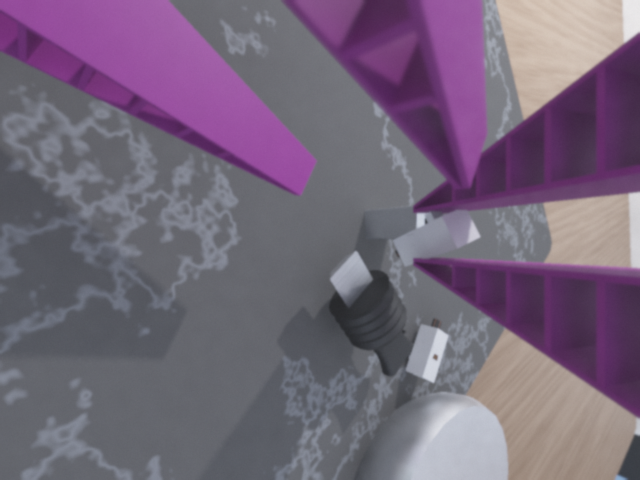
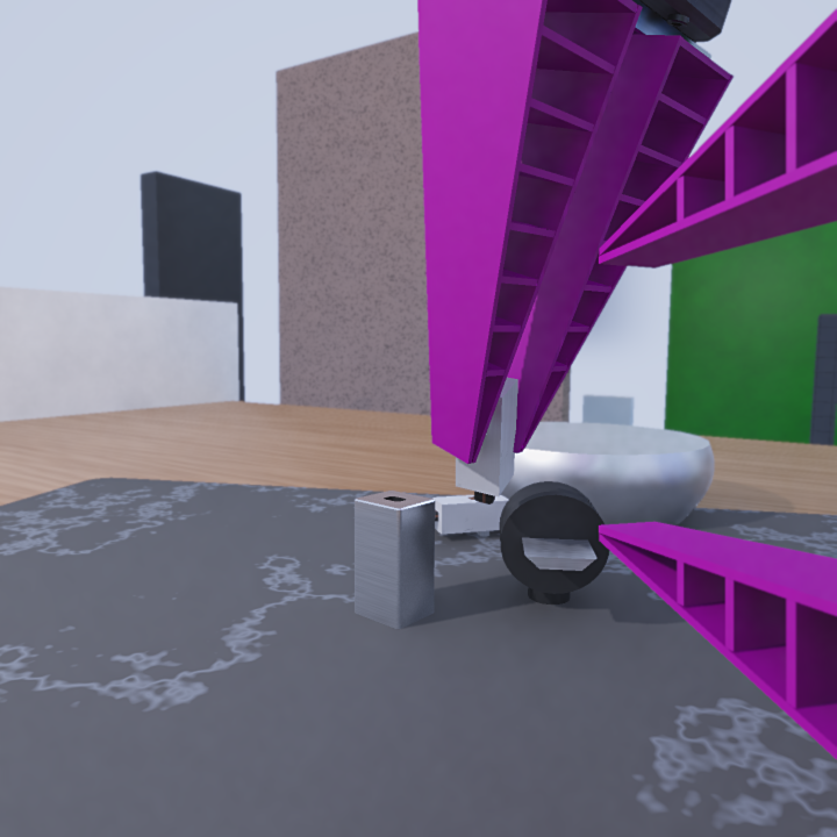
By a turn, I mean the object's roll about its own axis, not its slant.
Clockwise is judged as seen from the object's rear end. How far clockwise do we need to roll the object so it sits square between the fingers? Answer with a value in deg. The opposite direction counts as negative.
19
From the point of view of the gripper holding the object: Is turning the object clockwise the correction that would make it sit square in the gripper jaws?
Yes
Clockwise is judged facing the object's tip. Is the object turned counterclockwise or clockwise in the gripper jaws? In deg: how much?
Clockwise, 19 degrees
